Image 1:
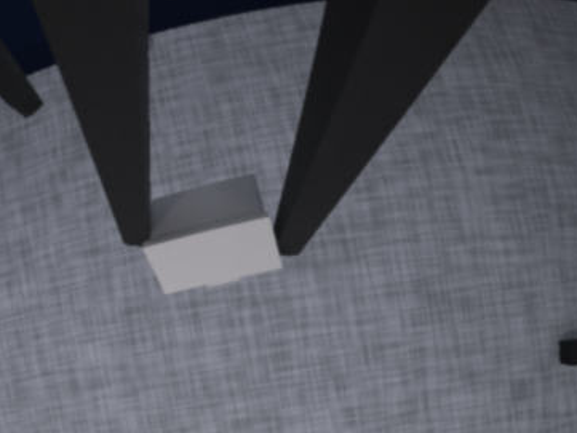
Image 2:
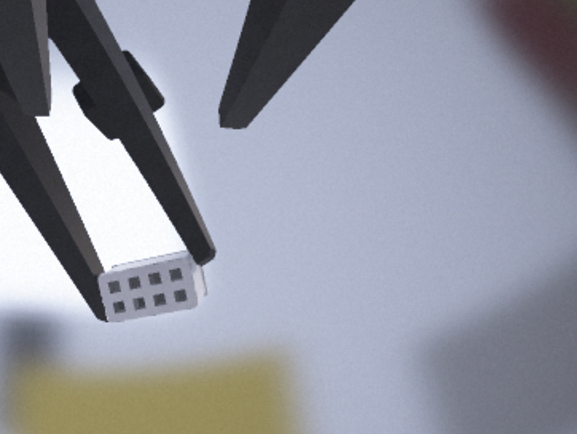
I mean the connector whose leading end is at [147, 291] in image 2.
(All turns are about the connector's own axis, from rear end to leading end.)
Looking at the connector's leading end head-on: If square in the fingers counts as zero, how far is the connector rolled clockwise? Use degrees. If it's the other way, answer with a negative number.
21

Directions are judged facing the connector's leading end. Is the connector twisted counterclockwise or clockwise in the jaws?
Clockwise

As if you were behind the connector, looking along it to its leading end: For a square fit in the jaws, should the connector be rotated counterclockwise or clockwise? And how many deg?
Clockwise, 21°

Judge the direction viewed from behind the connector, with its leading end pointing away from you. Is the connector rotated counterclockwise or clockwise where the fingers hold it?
Counterclockwise
